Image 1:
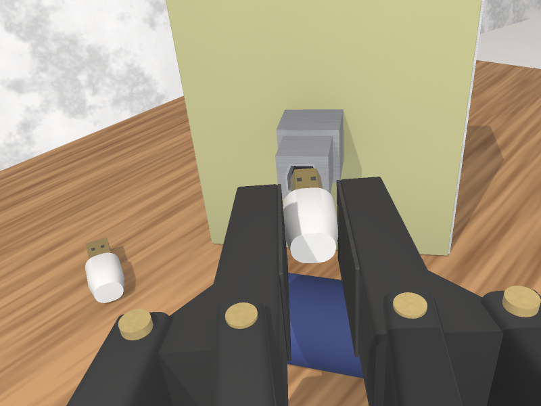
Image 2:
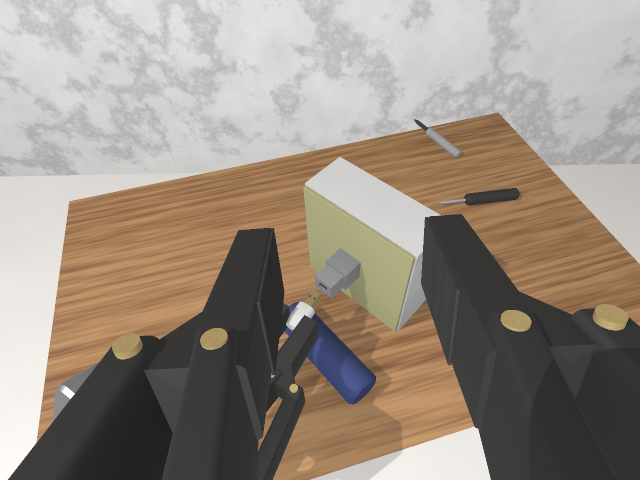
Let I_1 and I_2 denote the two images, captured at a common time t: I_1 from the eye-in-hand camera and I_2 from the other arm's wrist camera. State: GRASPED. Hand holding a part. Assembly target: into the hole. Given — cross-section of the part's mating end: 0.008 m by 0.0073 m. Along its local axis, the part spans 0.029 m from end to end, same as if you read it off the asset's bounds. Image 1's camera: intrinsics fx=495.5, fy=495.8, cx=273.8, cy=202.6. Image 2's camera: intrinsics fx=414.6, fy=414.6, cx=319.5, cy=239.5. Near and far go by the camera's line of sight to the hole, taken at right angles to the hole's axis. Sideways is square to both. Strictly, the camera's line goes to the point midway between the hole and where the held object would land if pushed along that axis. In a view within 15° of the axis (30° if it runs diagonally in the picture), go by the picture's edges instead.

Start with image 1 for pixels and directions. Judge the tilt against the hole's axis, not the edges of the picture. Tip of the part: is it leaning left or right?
Left.

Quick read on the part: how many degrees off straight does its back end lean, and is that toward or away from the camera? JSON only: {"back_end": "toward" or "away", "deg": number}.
{"back_end": "toward", "deg": 3}

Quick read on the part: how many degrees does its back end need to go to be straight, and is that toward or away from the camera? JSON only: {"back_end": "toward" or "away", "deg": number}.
{"back_end": "away", "deg": 3}

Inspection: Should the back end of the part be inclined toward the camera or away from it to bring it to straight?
The back end should be inclined 3° away from the camera.

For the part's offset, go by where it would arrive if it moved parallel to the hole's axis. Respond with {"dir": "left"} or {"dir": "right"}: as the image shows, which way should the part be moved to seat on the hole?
{"dir": "left"}

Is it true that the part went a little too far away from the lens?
No

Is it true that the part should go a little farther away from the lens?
Yes

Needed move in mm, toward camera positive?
-4.7 mm
